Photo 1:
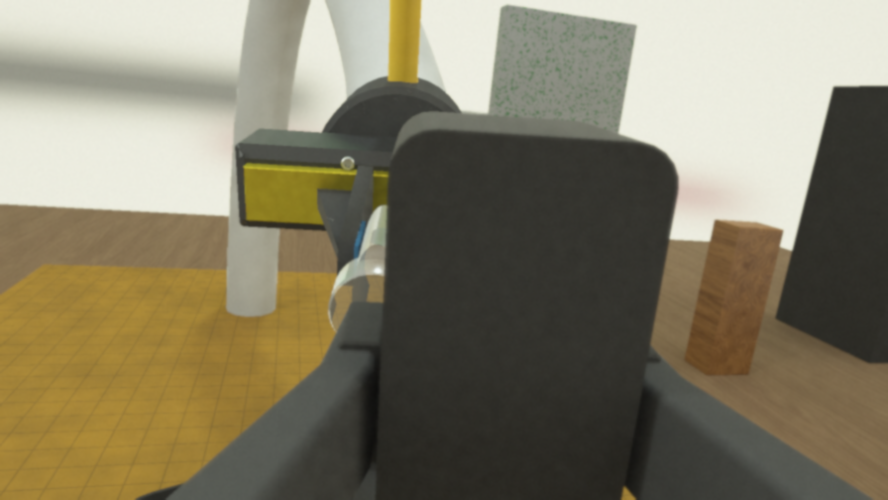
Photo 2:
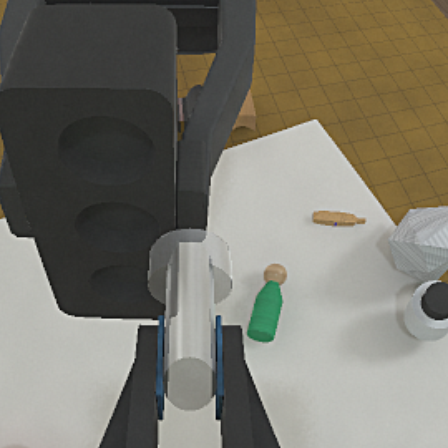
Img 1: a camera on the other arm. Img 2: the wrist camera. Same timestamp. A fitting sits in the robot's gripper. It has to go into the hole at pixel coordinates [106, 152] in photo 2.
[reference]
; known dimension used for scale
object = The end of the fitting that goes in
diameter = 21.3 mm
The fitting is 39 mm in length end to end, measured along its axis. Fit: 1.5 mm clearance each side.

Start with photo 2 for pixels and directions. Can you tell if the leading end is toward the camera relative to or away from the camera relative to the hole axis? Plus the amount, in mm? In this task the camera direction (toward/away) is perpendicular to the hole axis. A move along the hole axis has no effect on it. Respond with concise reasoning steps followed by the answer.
Photo 2: leading end at [190, 253], hole at [106, 152]
Photo 1: leading end at [373, 313], hole at [473, 215]
Let g be the gap along the axis, d the offset away from photo 2's camera, and s the offset to the right in photo 2
s ≈ 22.9 mm
In photo 2 it looks 23.3 mm out along the axis: 0.73 g + 0.68 d - 0.08 s = 23.3
In photo 1 it looks -13.2 mm out along the axis: 0.25 g - 0.91 d + 0.33 s = -13.2
Solving: g = 10.5 mm, d = 25.7 mm
Answer: away, 25.7 mm

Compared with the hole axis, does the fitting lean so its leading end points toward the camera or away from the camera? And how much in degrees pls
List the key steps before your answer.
Leading end at [190, 253]
30 mm back along its center line: [189, 351]
If it were straight, that would be at [190, 356]
The difference has a component of 4.1 px toward the camera
At about 1.72 px/mm, that's 4.1 / 1.72 = 2.4 mm
Its rear end leans asin(2.4 / 30) = 5° that way, so its leading end points away from the camera
Answer: away, 5°
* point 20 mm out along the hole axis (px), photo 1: [466, 195]
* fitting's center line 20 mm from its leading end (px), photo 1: [379, 278]
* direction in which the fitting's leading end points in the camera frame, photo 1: [0.03, 0.37, -0.93]
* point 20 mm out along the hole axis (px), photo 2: [96, 217]
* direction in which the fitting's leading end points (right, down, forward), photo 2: [-0.01, -0.57, 0.82]
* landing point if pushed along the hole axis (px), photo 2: [190, 222]
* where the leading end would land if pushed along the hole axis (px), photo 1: [369, 332]

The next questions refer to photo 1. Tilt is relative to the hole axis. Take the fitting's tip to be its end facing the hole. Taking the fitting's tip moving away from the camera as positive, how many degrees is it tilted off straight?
5°
